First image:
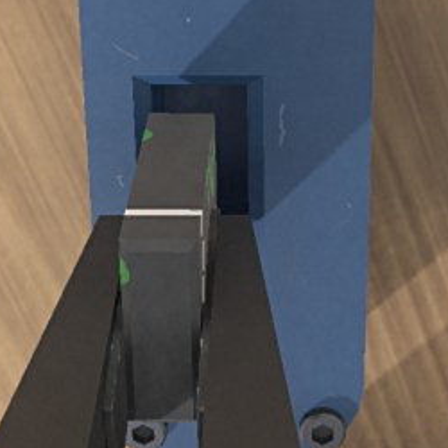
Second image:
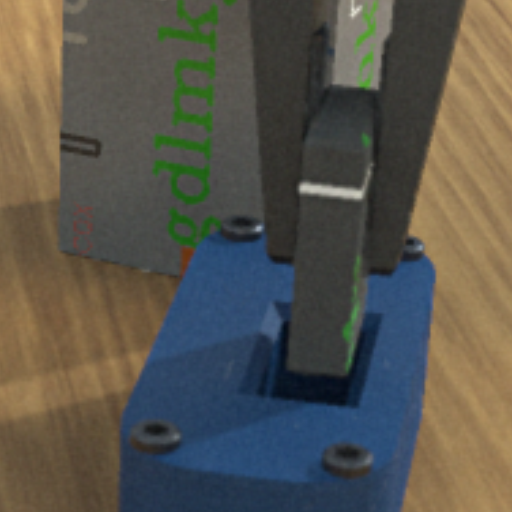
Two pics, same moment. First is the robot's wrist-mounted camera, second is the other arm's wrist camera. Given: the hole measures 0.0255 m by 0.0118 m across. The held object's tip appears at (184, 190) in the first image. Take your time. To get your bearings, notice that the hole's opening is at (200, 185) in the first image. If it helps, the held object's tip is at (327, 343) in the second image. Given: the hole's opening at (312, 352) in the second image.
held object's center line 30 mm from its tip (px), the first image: (163, 323)
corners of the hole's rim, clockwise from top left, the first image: (149, 90), (247, 90), (248, 274), (156, 274)
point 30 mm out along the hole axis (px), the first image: (183, 315)
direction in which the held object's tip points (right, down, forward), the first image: [0.00, -0.37, 0.93]
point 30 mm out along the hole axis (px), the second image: (328, 142)
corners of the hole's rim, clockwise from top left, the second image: (283, 307), (367, 318), (344, 400), (254, 389)
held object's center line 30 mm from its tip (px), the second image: (344, 132)
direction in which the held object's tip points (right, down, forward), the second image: [-0.09, 0.87, 0.49]
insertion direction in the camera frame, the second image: [-0.08, 0.87, 0.49]
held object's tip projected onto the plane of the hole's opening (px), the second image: (326, 354)
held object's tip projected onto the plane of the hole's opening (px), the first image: (185, 184)
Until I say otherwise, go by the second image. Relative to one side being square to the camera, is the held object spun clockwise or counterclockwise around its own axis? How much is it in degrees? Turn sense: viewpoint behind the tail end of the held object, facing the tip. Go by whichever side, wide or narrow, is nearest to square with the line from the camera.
clockwise, 5°
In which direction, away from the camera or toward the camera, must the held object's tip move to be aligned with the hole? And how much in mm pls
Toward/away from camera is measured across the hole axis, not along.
away, 0.3 mm
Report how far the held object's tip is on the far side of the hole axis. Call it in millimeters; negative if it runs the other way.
-0.3
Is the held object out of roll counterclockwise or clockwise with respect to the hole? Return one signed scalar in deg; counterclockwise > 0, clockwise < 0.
0
